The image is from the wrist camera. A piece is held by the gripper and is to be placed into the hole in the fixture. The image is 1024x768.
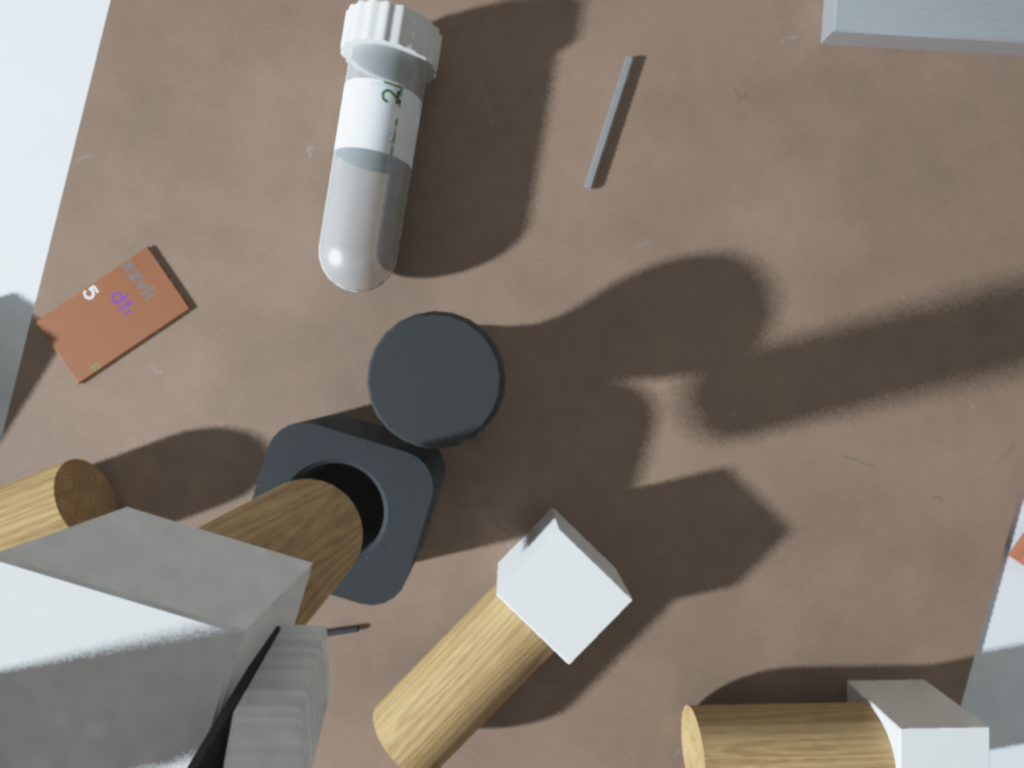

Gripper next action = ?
It's lined up and straight, so push it straight in.

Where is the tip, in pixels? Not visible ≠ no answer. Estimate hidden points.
(307, 534)

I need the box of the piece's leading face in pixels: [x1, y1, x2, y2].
[251, 479, 362, 589]

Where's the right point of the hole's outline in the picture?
(383, 512)

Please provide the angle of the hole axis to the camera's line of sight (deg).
19 degrees

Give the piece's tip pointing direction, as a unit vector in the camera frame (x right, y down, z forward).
[-0.01, -0.02, 1.00]

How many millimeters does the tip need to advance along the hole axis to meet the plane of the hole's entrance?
29 mm

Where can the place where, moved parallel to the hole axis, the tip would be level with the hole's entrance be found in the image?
(334, 512)

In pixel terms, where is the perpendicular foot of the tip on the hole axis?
(306, 534)

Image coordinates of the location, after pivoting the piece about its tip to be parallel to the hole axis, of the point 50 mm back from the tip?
(233, 594)
